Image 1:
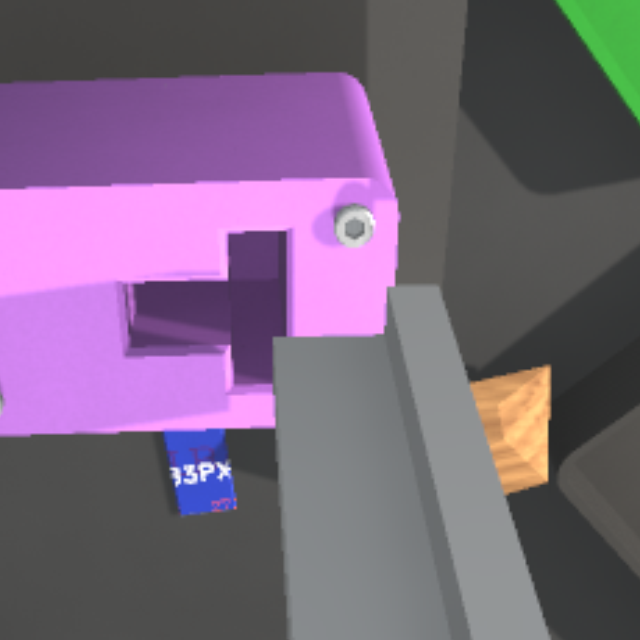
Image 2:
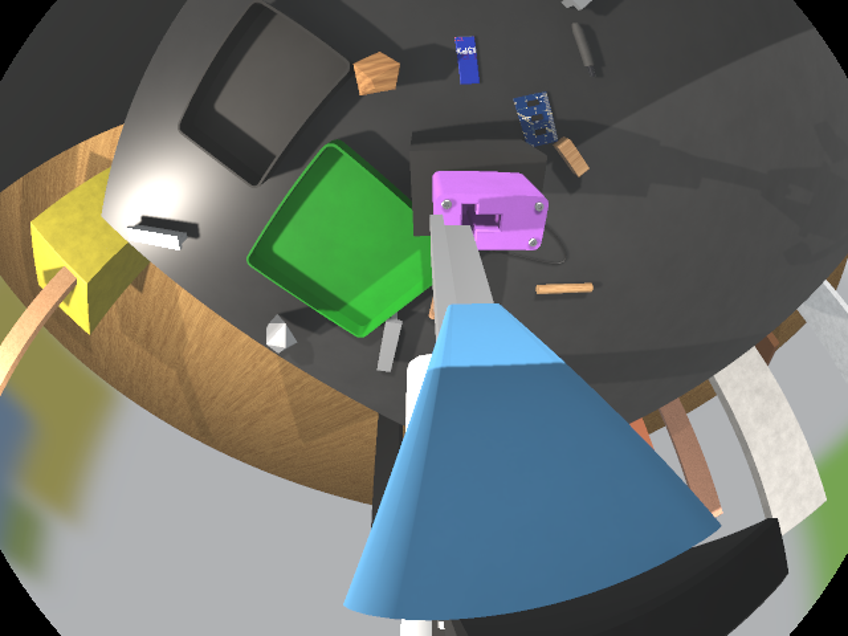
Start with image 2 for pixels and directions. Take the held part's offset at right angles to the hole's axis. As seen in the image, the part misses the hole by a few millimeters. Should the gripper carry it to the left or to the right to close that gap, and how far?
To the right, 17 mm
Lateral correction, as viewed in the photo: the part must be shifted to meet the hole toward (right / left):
Right
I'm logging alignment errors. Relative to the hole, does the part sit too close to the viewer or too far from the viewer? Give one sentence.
It sits too close to the viewer.
